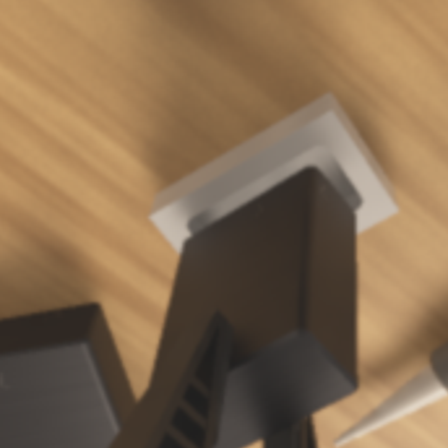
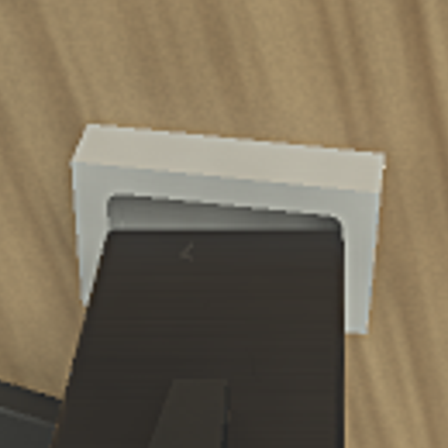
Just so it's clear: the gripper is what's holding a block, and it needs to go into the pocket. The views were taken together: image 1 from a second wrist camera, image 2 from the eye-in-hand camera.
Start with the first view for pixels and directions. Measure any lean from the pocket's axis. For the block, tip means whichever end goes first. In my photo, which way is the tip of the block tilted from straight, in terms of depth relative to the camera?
Toward the camera
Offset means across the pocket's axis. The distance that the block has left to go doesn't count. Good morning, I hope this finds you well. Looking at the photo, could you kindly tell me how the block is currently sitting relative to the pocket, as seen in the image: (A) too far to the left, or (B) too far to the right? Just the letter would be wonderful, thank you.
A
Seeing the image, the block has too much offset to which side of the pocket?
The left
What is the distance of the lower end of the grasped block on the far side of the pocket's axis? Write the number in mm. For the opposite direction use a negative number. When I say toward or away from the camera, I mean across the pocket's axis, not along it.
+0.8
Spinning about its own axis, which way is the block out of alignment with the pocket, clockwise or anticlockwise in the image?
It's out anticlockwise.
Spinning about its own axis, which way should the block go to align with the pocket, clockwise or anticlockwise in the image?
It should go clockwise.
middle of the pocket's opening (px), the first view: [274, 213]
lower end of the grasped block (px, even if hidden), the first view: [269, 229]
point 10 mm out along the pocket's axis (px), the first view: [273, 239]
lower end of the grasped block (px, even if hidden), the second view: [227, 272]
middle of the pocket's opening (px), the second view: [224, 250]
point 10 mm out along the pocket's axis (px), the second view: [212, 296]
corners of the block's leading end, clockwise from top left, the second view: [109, 229], [339, 229], [339, 313], [119, 313]
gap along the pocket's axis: 4.8 mm
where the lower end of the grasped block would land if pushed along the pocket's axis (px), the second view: [232, 251]
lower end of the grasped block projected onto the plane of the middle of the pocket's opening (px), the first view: [269, 217]
